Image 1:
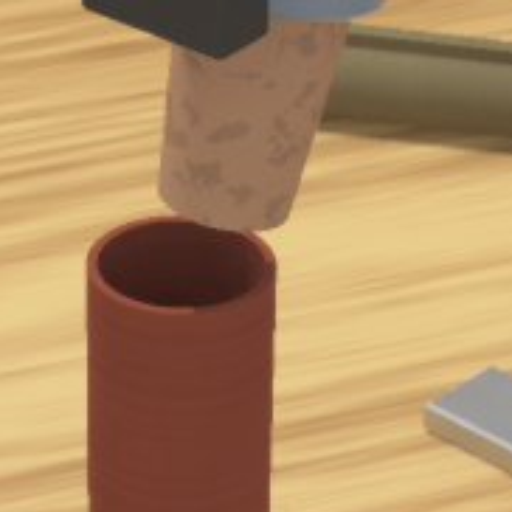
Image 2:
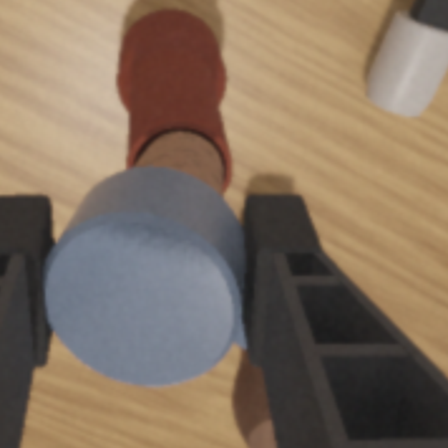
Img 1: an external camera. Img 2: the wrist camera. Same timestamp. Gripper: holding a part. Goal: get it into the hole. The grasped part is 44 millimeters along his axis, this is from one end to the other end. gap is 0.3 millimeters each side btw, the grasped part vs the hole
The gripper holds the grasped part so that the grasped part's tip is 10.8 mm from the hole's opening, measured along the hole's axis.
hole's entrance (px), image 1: (181, 263)
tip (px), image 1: (223, 201)
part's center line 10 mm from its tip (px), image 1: (239, 123)
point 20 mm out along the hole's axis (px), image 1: (182, 115)
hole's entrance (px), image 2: (179, 170)
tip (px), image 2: (182, 169)
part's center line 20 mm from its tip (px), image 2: (166, 219)
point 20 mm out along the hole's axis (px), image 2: (184, 223)
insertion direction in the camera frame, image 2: [-0.01, -0.41, 0.91]
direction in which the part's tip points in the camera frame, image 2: [0.17, -0.33, 0.93]
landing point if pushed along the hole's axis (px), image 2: (179, 144)
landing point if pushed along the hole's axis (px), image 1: (222, 280)
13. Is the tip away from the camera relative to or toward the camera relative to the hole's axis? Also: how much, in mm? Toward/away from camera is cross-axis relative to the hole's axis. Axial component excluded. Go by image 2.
6 mm toward
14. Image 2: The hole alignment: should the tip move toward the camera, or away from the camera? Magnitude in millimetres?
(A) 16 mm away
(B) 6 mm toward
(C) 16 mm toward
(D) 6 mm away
D
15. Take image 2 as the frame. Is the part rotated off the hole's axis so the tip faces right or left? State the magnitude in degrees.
10° right
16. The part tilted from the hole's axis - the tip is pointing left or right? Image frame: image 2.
right
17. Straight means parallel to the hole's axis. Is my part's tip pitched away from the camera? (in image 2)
Yes.
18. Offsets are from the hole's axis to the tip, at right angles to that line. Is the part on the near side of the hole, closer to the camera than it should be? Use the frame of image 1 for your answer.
Yes
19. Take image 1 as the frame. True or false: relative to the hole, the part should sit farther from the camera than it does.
True
